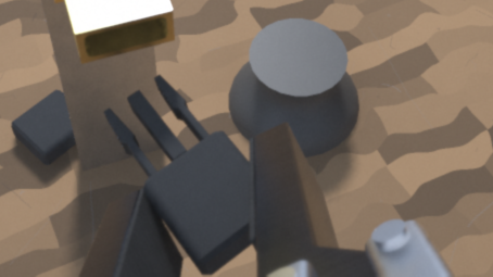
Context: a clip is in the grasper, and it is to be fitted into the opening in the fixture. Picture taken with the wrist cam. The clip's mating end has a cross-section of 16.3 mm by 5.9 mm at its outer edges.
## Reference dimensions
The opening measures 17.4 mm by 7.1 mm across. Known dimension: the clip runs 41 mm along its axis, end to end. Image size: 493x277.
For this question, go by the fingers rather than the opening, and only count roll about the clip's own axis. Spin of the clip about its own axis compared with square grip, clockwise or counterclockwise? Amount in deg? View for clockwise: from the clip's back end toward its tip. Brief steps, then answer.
Across its tip, its midline runs from (106, 118) to (162, 80)
Square in the fingers, that would run from (109, 121) to (160, 77)
So it's rolled about 14° clockwise
=> clockwise, 14 degrees
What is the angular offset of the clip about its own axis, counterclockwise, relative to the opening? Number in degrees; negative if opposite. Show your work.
Across its tip, its midline runs from (106, 118) to (162, 80)
Matched to the opening, that would run from (105, 115) to (163, 83)
So it's rolled about 9° counterclockwise
=> 9
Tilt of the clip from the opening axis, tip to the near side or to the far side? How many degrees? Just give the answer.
near side, 2 degrees
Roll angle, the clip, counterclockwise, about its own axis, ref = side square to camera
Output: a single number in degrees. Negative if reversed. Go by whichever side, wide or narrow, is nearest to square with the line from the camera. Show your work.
Across its tip, its midline runs from (106, 118) to (162, 80)
Square to the camera, that would run from (107, 120) to (161, 78)
So it's rolled about 8° clockwise
=> -8
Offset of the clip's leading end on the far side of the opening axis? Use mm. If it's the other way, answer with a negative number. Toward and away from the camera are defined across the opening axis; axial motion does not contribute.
16.8
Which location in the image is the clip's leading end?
(134, 99)
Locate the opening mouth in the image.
(126, 37)
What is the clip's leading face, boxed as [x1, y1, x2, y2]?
[103, 73, 164, 124]
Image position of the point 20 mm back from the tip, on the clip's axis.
(184, 164)
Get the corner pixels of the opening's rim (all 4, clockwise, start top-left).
(83, 36), (166, 15), (168, 37), (87, 58)
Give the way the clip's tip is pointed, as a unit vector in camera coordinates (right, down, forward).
[-0.59, -0.60, 0.54]
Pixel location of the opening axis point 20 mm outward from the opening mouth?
(151, 112)
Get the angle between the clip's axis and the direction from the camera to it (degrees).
58 degrees
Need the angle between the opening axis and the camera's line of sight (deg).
50 degrees
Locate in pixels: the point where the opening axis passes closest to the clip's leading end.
(131, 50)
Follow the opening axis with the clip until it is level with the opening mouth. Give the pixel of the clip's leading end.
(130, 86)
